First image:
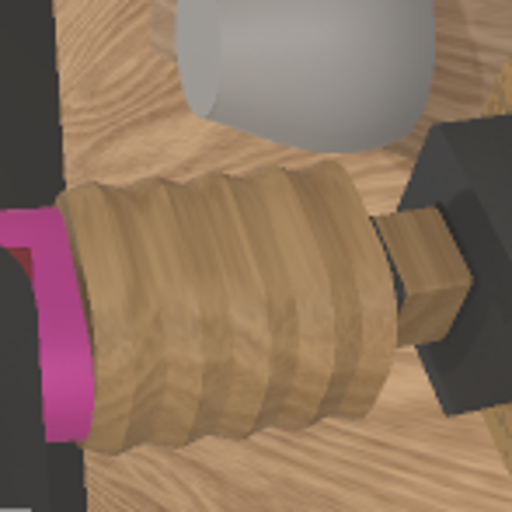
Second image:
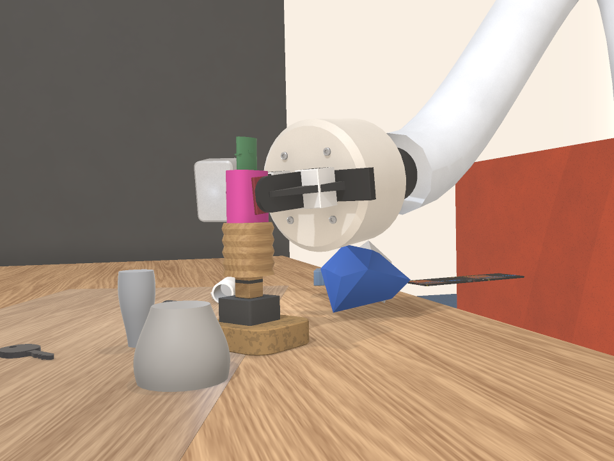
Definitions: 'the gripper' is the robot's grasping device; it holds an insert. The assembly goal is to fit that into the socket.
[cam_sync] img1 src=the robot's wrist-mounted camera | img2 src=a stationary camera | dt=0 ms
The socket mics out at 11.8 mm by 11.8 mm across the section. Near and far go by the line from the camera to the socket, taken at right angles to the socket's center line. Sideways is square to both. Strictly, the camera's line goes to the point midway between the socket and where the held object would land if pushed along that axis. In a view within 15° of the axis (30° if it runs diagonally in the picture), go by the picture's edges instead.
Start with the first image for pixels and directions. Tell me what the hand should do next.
It's lined up and straight, so slide it straight in.

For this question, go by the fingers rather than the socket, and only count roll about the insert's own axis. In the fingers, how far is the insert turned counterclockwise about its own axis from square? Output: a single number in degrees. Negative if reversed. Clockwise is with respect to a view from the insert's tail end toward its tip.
0.0
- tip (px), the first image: x=441, y=273
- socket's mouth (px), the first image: x=442, y=273
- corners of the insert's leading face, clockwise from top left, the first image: x=437, y=207, x=473, y=280, x=444, y=338, x=411, y=266
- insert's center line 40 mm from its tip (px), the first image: x=84, y=320
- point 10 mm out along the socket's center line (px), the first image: x=361, y=286
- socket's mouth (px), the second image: x=249, y=296
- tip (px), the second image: x=249, y=296
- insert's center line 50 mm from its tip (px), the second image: x=247, y=207
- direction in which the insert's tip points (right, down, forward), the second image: [0.01, 1.00, 0.04]
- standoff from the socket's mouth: 0.2 mm
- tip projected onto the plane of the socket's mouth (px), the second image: x=249, y=296
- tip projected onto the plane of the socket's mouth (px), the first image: x=442, y=272
